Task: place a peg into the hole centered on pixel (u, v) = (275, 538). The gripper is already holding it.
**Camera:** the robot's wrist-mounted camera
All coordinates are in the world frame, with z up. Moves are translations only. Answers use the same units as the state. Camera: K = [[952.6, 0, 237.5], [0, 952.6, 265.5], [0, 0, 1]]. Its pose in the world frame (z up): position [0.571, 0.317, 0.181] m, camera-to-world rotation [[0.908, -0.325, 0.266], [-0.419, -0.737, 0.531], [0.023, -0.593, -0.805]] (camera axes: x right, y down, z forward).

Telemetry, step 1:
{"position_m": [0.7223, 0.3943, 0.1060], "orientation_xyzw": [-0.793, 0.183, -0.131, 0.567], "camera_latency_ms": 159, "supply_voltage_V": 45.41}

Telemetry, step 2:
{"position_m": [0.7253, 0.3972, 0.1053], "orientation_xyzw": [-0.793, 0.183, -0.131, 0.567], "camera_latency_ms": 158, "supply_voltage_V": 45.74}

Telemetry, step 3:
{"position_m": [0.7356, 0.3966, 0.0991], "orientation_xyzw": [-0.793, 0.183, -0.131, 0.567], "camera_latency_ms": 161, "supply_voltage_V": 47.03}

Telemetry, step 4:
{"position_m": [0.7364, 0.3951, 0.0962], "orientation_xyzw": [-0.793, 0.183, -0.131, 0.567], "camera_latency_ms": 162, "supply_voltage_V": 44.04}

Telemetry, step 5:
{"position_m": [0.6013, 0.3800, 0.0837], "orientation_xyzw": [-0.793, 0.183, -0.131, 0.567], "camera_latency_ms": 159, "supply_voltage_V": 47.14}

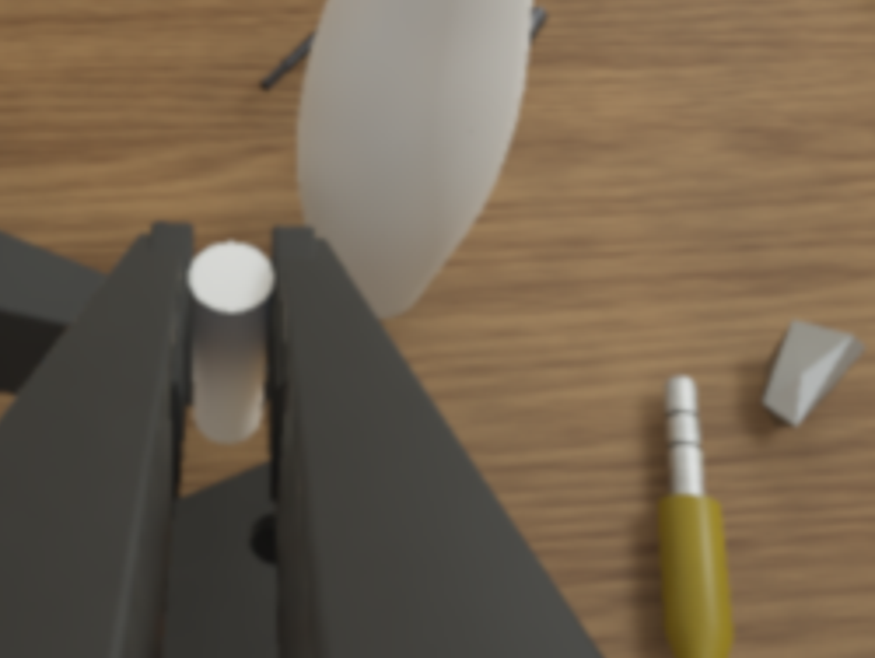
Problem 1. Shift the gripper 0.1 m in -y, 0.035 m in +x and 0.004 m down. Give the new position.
[0.6363, 0.2800, 0.0797]
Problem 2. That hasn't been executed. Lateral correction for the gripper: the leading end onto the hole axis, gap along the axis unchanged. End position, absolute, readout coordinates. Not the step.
[0.6102, 0.3763, 0.0837]
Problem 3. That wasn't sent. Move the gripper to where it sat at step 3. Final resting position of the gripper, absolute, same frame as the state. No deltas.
[0.7356, 0.3966, 0.0991]
